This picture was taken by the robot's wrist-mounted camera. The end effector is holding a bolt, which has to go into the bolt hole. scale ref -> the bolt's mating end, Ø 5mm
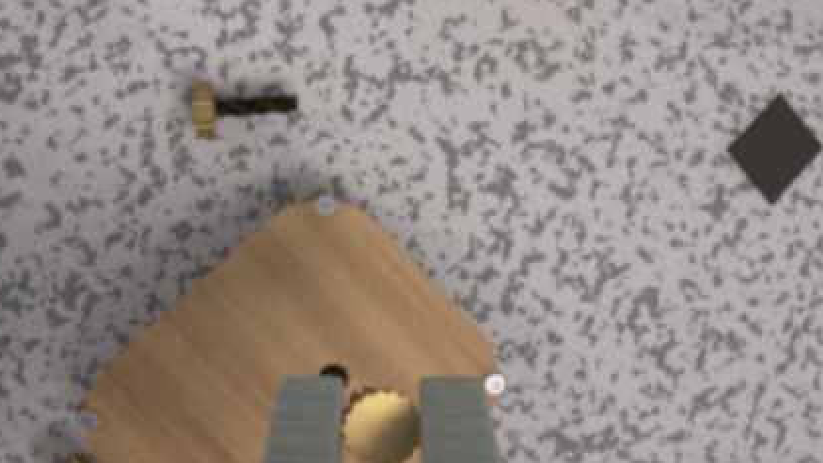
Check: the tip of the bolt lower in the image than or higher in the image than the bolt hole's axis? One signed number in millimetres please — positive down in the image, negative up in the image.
-2.6
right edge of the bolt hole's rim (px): (349, 379)
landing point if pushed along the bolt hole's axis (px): (350, 366)
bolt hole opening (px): (333, 379)
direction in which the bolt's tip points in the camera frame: [-0.16, 0.14, 0.98]
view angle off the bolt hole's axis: 11 degrees

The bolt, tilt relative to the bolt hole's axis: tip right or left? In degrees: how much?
left, 3 degrees

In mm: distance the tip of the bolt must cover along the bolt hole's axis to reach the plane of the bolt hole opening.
Hard to tell when looking along the axis: roughly 23 to 44 mm. A side view would settle it.
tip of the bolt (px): (363, 400)
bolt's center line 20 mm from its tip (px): (382, 428)
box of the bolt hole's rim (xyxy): [318, 363, 349, 394]
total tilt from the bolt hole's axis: 3 degrees
